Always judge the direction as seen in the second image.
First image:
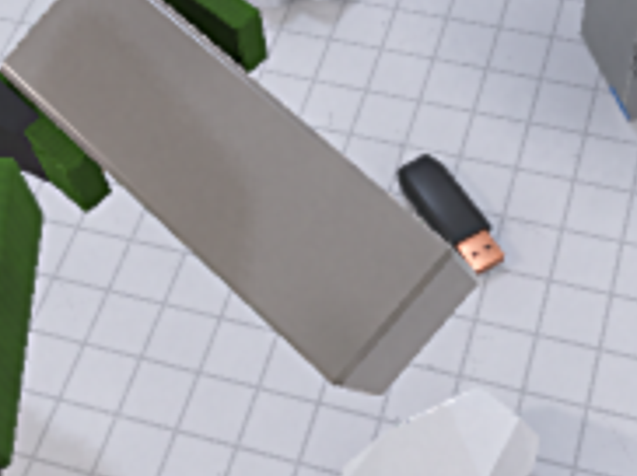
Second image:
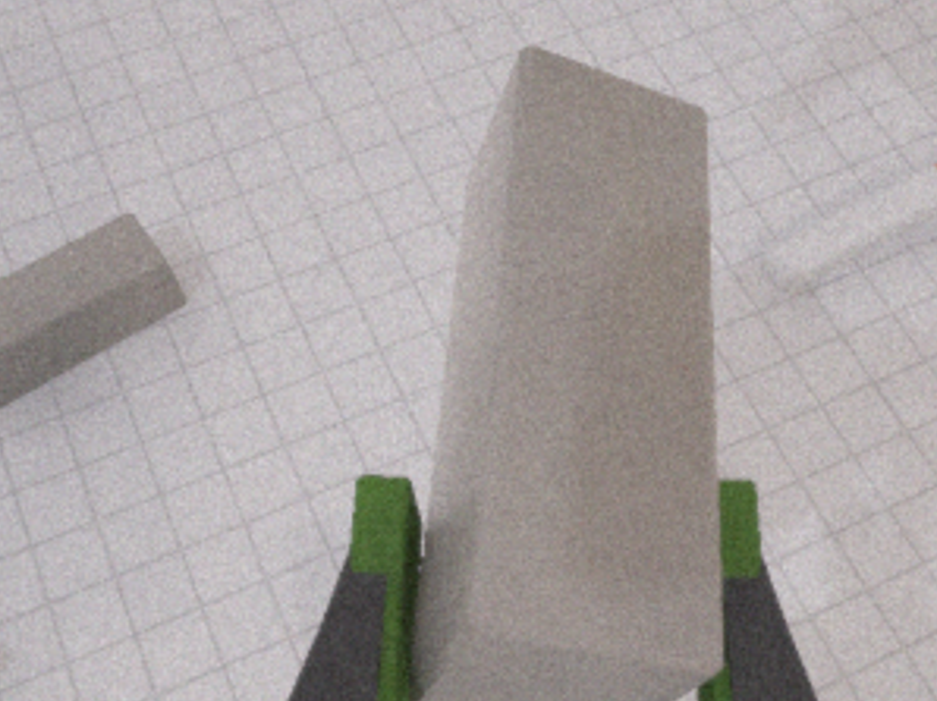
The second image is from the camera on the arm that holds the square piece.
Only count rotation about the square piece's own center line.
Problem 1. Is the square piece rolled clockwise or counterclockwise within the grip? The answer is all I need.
Clockwise
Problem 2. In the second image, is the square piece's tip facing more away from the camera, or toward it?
Away
